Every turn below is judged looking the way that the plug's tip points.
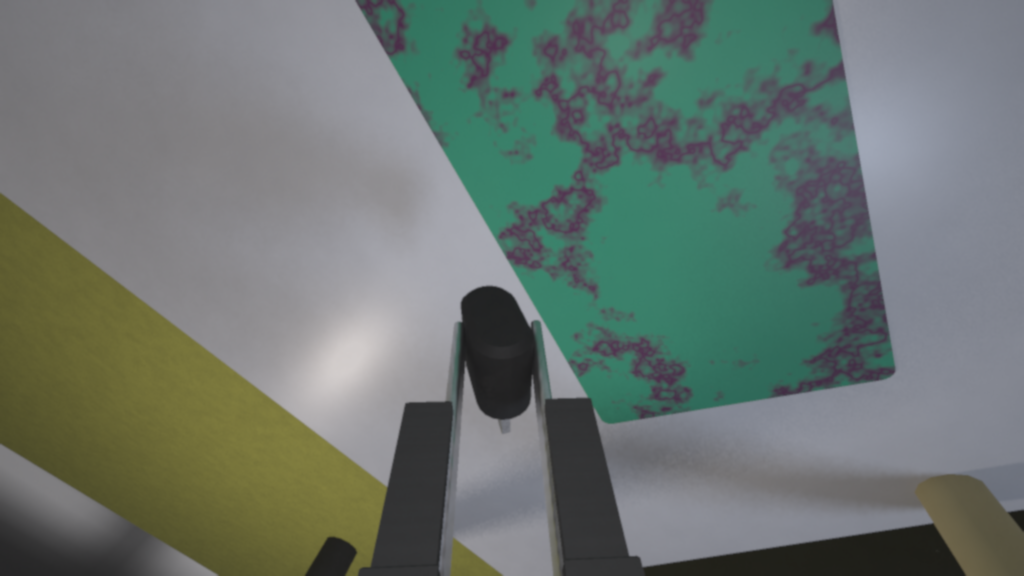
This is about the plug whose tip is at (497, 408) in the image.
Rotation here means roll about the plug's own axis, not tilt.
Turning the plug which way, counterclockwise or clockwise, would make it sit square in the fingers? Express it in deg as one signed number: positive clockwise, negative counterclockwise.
15

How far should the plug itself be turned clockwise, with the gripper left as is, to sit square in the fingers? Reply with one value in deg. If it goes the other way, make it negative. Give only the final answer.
15
